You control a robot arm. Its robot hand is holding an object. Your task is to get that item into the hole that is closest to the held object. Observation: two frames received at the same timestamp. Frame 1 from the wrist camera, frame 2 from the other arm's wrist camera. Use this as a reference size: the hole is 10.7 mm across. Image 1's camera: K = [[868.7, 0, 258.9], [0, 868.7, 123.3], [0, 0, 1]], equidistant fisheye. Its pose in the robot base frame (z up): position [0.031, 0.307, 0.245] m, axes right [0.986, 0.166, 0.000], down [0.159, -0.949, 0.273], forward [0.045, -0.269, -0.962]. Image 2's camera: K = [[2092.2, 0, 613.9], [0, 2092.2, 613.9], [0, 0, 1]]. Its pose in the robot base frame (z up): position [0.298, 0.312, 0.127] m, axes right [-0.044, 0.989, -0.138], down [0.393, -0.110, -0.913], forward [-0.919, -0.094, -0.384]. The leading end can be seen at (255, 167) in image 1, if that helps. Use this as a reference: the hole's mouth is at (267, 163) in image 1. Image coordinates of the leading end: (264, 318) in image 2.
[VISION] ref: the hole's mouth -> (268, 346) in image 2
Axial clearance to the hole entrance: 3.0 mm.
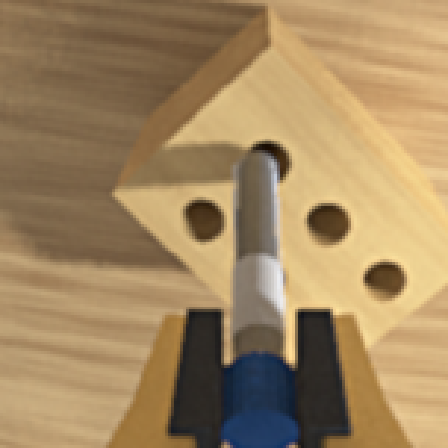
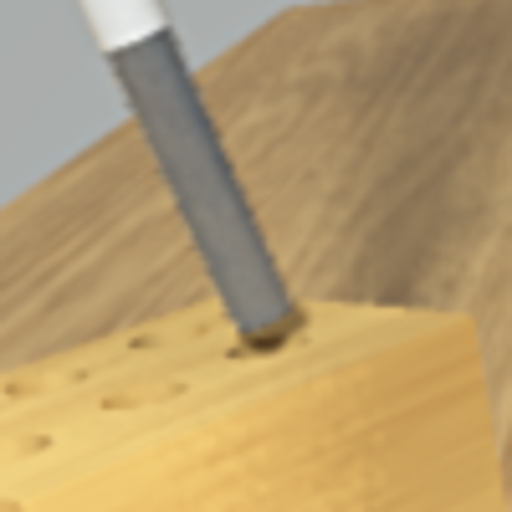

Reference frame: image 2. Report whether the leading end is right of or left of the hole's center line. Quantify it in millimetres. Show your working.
Leading end at (264, 318), hole at (268, 346)
Gap along the axis ≈ 3.0 mm
Pushed straight in, it lands at (269, 341)
Its miss has a component of 2.2 px right
Scale that way ≈ 7.9 px/mm
Offset = 2.2 / 7.9 = 0.3 mm
So: right, 0.3 mm
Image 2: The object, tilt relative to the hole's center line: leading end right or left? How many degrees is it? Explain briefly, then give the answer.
Leading end at (264, 318)
30 mm back along its center line: (163, 95)
If it were straight, that would be at (215, 81)
The difference has a component of 53.6 px left
At about 8.28 px/mm, that's 53.6 / 8.28 = 6.5 mm
Its tail end leans asin(6.5 / 30) = 13° that way, so its leading end points right
So: right, 13°
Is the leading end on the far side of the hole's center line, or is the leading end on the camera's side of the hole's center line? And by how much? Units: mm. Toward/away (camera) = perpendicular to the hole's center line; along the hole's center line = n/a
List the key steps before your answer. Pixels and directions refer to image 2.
Image 2: leading end at (264, 318), hole at (268, 346)
Image 1: leading end at (255, 167), hole at (267, 163)
Let g be the gap along the axis, d the offset away from image 2's camera, and s the offset to the right in image 2
s ≈ 0.3 mm
In image 2 it looks 3.6 mm out along the axis: 0.97 g + 0.24 d = 3.6
In image 1 it looks -2.7 mm across the axis (right is positive): -1.0 d - 0.05 s = -2.7
Solving: g = 3.0 mm, d = 2.7 mm
So: far side, 2.7 mm
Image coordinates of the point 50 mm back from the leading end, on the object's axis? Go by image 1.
(257, 319)
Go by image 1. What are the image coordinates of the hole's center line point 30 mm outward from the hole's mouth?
(268, 213)
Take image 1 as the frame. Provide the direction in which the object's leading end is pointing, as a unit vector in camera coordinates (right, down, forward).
[-0.01, -0.47, 0.88]
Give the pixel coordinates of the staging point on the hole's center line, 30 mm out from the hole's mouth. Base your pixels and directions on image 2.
(218, 109)
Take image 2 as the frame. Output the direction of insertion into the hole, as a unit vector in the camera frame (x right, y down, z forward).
[0.14, 0.91, 0.38]
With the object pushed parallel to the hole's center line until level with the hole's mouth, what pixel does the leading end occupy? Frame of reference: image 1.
(255, 163)
